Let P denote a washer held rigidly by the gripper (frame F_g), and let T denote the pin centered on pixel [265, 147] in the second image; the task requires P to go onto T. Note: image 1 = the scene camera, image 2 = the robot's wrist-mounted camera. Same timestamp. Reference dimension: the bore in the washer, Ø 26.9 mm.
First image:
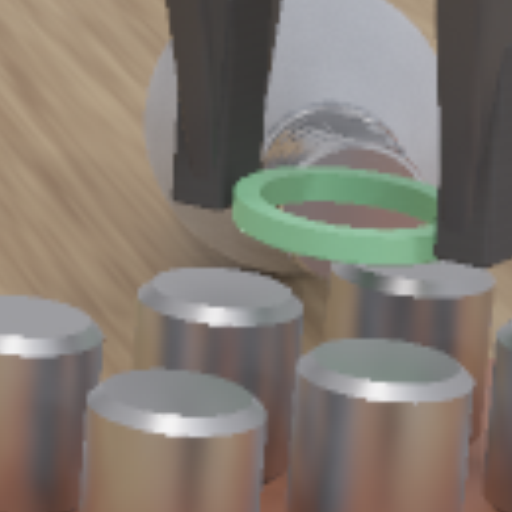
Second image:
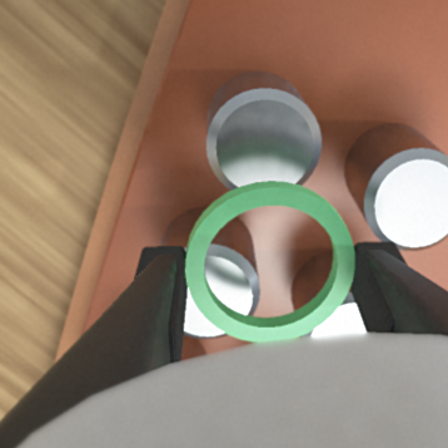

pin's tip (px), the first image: (413, 260)
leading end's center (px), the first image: (349, 229)
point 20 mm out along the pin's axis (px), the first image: (424, 134)
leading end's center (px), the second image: (269, 259)
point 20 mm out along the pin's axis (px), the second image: (273, 176)
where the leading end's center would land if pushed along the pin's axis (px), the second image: (265, 242)
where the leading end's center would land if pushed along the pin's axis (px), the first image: (344, 289)
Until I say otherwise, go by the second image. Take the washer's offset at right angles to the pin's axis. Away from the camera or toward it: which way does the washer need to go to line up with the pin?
toward
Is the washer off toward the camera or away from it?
away
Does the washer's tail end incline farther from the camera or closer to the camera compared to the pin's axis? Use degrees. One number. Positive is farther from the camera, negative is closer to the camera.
1
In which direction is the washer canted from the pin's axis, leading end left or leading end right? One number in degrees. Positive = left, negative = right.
1
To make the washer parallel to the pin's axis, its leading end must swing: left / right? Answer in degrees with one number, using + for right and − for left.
1
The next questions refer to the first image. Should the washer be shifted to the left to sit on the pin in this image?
No
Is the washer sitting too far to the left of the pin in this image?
Yes
